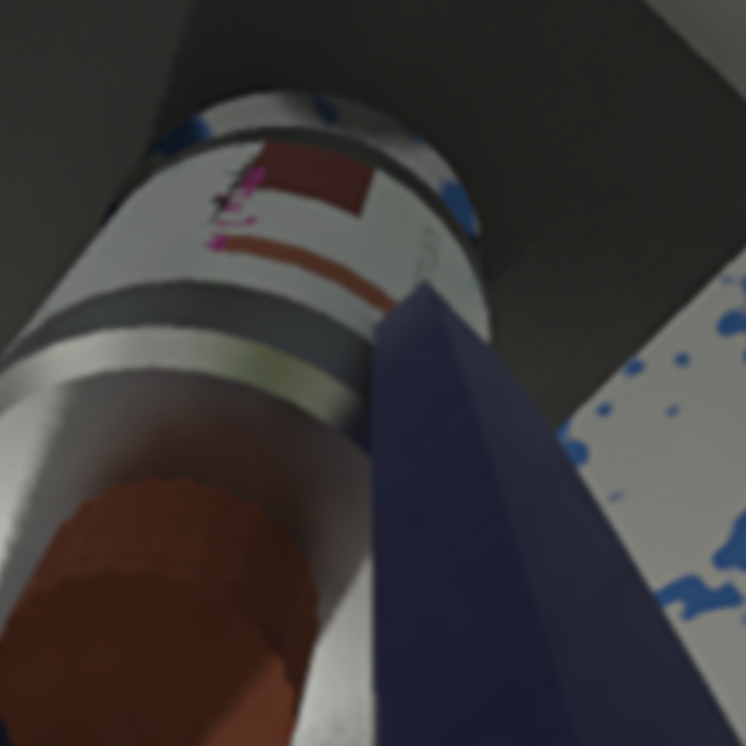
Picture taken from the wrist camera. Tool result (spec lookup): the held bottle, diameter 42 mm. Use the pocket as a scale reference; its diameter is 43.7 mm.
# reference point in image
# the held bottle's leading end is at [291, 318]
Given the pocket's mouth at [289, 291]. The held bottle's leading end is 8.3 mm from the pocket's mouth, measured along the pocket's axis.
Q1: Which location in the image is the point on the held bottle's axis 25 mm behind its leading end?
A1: [249, 423]
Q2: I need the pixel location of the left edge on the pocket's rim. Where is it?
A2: [94, 302]
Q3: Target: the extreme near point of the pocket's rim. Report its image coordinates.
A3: [278, 92]
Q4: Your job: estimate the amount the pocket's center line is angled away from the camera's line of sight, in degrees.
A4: 22
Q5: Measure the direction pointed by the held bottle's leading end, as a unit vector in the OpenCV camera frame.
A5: [0.17, -0.50, 0.85]
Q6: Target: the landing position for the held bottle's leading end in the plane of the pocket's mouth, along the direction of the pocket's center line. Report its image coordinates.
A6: [289, 289]
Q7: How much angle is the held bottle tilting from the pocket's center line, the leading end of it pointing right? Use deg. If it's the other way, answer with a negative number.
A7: 10
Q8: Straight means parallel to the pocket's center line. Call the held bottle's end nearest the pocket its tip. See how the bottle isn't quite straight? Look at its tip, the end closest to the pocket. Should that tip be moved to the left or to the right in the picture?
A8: Left
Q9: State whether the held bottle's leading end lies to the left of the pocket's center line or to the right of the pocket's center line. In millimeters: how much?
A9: 0.0 mm
